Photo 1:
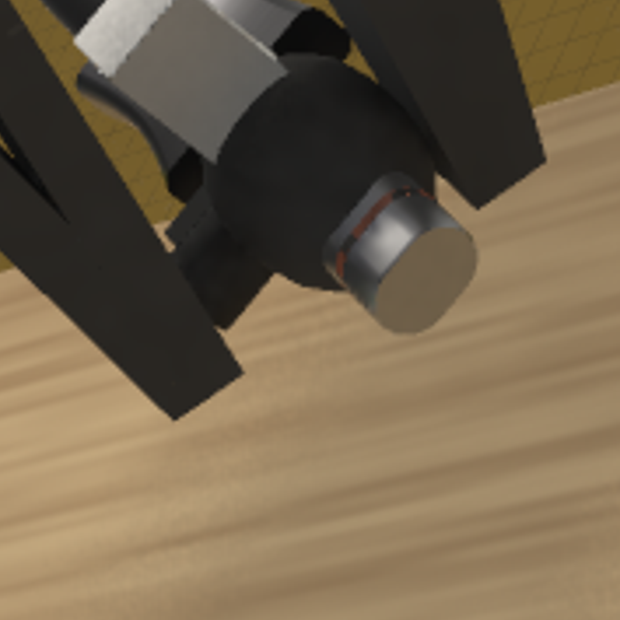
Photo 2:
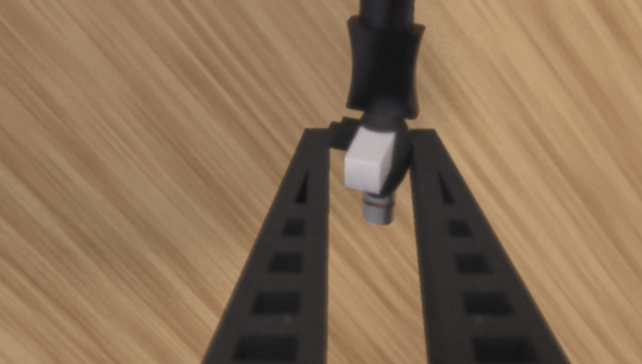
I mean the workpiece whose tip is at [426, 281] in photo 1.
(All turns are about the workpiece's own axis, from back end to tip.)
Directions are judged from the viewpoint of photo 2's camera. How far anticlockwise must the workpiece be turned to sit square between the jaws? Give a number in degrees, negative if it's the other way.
18
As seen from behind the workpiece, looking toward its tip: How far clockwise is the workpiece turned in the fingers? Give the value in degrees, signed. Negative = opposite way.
18
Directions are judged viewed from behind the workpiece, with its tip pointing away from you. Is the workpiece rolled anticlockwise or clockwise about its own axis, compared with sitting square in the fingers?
clockwise
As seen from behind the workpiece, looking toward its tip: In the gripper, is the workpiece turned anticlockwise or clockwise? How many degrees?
18° clockwise
